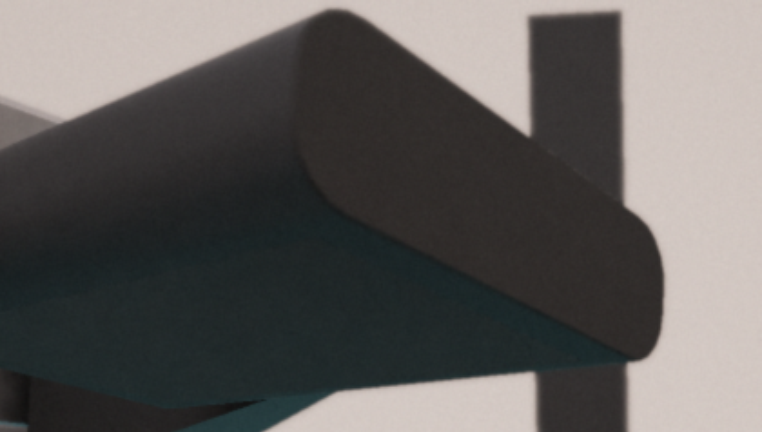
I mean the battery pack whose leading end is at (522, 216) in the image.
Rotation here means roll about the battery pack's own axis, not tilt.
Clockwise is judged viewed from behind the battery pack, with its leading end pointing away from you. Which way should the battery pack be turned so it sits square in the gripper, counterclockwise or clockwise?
Clockwise
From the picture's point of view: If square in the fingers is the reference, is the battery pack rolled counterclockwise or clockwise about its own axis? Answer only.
Clockwise
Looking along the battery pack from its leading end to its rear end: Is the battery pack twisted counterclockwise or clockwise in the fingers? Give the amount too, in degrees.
Clockwise, 5 degrees
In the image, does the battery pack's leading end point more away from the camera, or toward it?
Toward
